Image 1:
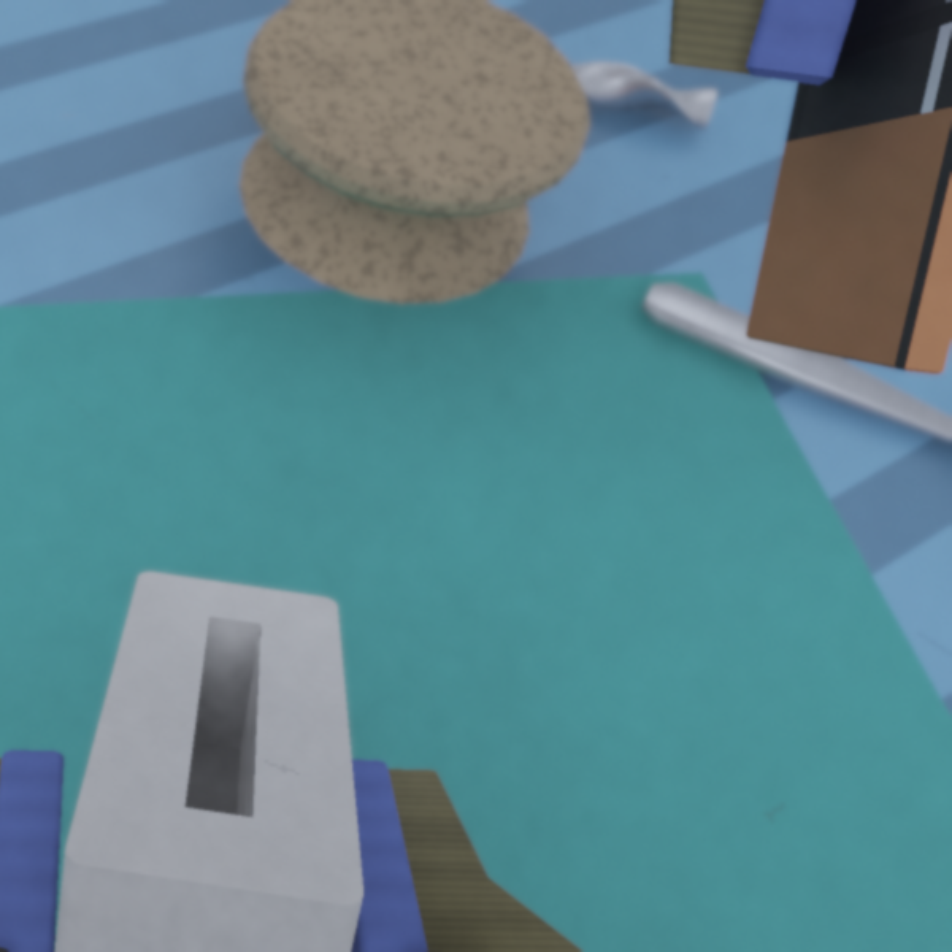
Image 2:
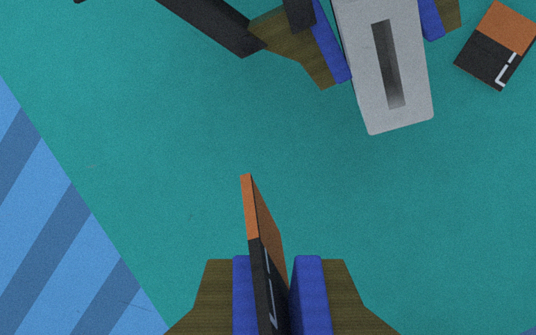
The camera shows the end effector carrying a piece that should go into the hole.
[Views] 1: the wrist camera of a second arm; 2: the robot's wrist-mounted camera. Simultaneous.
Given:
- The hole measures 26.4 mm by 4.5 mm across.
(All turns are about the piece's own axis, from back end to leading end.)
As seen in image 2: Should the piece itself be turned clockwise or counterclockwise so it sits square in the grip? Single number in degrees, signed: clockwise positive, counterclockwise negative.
20

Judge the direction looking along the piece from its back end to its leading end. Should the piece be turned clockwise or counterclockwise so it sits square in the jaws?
Clockwise

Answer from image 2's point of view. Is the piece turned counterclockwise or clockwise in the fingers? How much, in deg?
Counterclockwise, 20 degrees
